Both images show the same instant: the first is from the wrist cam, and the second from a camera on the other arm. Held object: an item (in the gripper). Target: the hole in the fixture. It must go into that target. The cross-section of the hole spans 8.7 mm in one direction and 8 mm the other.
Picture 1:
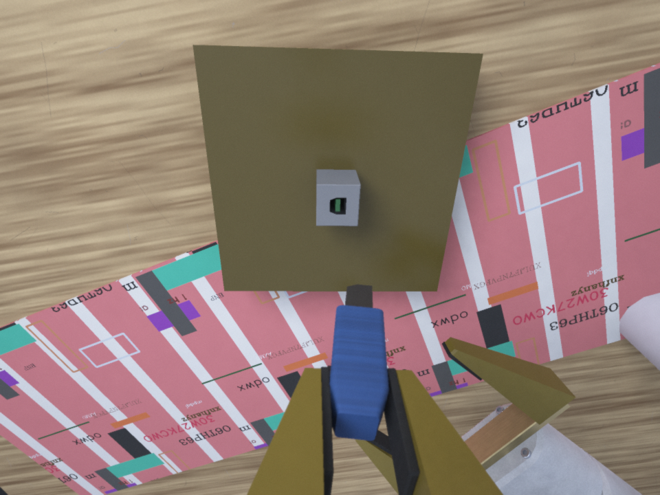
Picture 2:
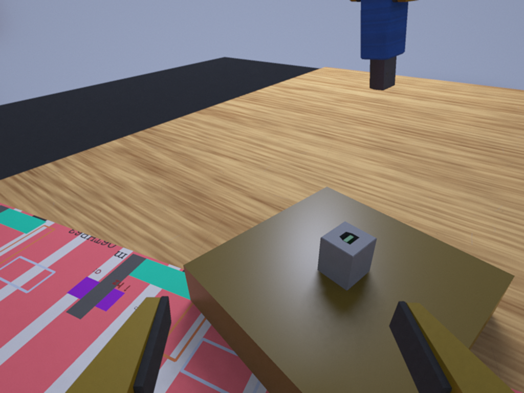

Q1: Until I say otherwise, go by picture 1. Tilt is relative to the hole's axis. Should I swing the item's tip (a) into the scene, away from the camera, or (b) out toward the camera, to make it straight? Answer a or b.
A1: a

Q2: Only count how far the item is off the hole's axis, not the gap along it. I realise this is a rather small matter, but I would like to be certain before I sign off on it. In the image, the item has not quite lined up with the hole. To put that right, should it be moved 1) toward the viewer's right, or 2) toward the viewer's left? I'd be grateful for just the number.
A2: 2

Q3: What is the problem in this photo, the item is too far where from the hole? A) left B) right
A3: B

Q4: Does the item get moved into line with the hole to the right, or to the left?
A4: left

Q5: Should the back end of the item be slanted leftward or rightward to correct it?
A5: It should be slanted rightward.

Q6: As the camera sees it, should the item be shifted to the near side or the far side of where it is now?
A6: the far side

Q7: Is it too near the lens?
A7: Yes
